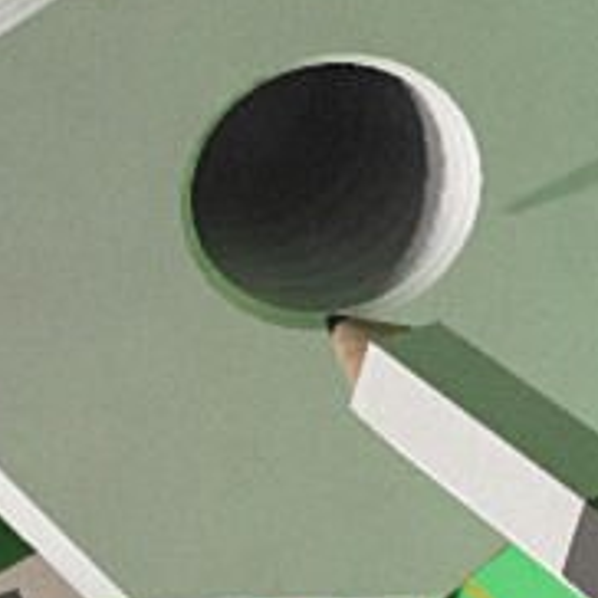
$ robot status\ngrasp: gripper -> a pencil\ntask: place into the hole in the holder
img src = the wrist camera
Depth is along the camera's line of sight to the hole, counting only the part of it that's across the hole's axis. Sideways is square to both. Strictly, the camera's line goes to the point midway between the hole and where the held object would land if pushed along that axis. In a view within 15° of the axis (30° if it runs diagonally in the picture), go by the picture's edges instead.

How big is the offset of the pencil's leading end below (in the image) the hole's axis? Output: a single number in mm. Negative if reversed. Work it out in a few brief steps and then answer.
Leading end at (332, 320), hole at (336, 194)
Gap along the axis ≈ 4.2 mm
Pushed straight in, it lands at (299, 290)
Its miss has a component of 96.7 px down in the image
Scale that way ≈ 18.45 px/mm
Offset = 96.7 / 18.45 = 5.2 mm
So: 5.2

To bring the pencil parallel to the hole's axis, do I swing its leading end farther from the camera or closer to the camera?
Closer

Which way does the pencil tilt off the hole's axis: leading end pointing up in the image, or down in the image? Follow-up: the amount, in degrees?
Down, 3°

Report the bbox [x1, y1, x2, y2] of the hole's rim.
[196, 68, 467, 317]

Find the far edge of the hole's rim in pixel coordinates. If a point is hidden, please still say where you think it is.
(424, 275)

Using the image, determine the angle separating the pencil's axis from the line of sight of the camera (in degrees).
26°

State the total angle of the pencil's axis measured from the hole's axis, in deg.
7°
